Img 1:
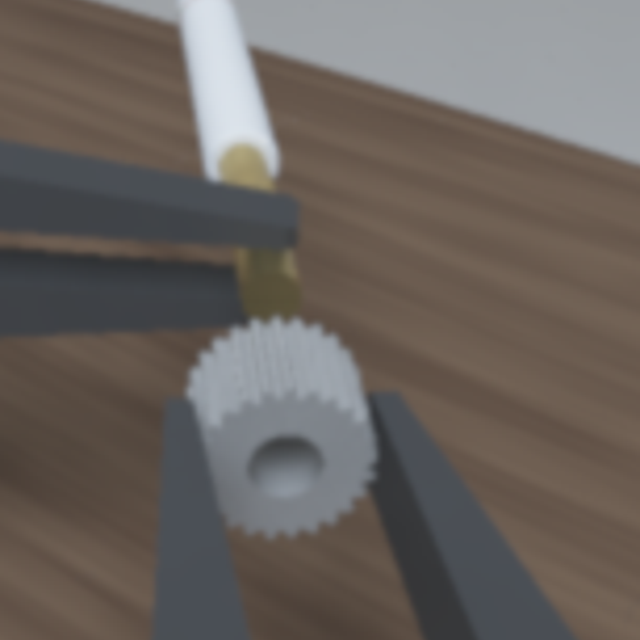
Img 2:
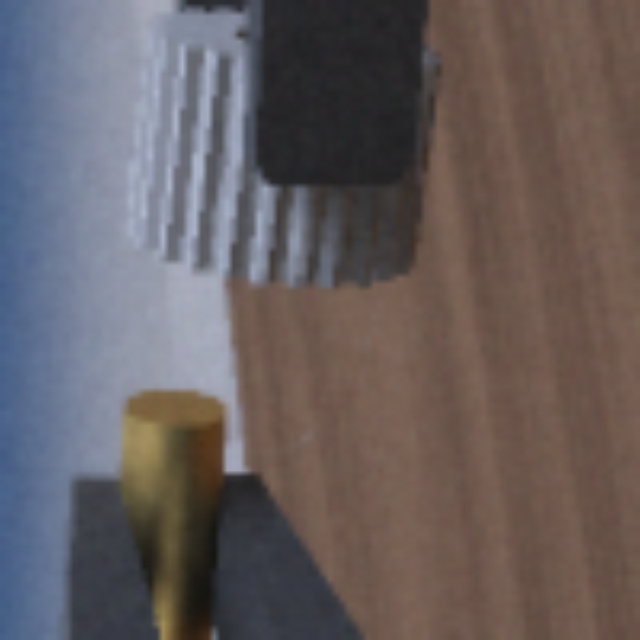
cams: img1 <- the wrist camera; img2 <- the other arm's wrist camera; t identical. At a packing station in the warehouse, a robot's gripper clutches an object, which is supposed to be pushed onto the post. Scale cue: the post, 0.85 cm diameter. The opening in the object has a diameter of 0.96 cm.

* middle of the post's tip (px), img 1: (272, 298)
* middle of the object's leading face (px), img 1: (273, 391)
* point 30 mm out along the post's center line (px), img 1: (296, 410)
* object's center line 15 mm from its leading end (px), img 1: (284, 459)
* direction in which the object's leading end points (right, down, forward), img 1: [0.04, -0.43, 0.90]
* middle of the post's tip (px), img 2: (175, 407)
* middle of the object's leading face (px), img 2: (270, 244)
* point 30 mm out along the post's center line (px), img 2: (194, 42)
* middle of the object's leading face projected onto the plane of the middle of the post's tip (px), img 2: (258, 409)
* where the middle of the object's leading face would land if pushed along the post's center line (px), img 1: (263, 341)
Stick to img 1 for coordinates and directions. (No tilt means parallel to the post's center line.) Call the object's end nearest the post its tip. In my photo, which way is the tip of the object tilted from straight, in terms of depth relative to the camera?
Toward the camera
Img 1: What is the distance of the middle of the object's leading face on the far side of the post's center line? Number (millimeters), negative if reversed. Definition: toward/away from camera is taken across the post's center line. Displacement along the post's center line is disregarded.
6.3
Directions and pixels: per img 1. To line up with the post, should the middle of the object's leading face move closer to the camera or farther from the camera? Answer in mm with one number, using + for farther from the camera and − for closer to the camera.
-6.3
